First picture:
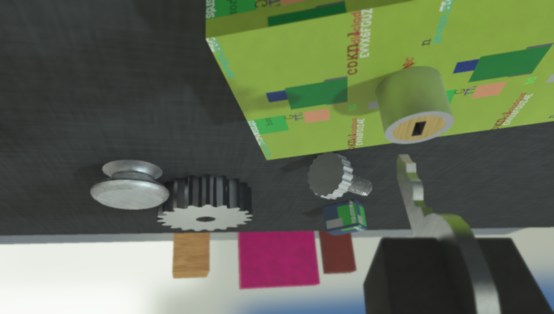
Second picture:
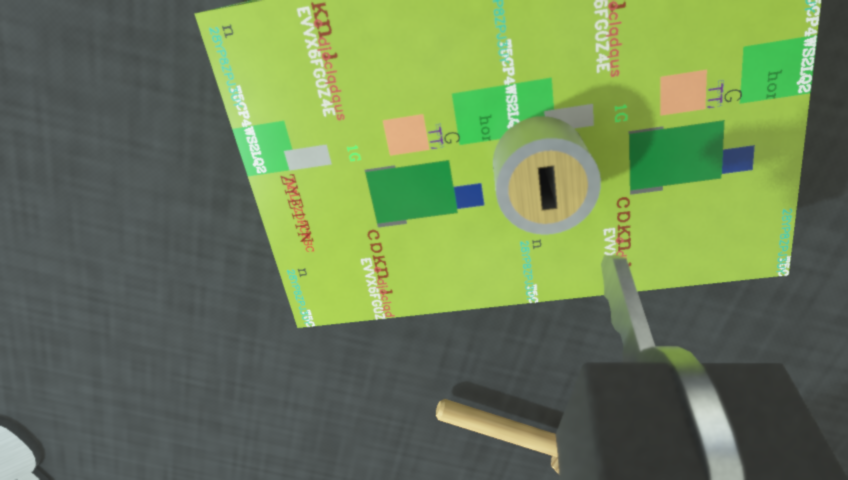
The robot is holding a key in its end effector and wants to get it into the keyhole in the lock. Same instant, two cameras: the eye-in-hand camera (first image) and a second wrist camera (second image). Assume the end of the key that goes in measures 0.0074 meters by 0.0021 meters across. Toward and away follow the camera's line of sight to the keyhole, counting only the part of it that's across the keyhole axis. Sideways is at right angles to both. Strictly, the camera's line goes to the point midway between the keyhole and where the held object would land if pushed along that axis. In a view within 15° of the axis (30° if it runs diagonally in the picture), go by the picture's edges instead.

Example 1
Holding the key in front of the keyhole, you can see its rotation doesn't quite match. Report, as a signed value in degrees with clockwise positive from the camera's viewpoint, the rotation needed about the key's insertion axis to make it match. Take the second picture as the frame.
-11.2 degrees

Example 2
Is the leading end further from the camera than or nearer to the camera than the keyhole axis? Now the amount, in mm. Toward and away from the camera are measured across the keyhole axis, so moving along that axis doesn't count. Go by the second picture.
10.5 mm further

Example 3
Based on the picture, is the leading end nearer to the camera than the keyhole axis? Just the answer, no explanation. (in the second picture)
No

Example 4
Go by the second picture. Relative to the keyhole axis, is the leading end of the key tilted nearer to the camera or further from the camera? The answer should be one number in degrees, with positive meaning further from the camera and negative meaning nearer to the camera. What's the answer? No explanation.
-19.1

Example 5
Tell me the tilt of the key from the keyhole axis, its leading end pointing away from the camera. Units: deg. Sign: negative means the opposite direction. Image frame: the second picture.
-19.1

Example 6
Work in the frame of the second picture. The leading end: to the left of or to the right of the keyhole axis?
Right

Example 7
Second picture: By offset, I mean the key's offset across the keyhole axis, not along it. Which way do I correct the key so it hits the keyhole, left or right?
left
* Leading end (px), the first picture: (402, 157)
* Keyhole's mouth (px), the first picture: (418, 128)
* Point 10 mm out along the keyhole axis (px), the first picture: (427, 163)
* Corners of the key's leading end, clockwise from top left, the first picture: (398, 154), (408, 154), (405, 160), (396, 160)
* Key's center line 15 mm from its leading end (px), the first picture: (419, 210)
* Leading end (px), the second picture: (609, 259)
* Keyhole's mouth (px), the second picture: (547, 188)
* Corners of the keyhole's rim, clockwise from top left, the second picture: (537, 167), (554, 165), (557, 208), (541, 210)
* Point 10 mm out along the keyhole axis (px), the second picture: (555, 212)
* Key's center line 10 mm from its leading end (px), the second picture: (624, 310)
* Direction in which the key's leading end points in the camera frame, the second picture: [0.00, -0.72, 0.69]
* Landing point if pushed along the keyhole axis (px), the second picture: (595, 229)
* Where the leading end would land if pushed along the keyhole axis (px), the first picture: (392, 116)

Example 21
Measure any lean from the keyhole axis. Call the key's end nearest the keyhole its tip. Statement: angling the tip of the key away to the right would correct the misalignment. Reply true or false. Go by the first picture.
true

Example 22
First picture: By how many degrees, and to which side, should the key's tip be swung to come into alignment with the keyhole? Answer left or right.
4.0 degrees, right
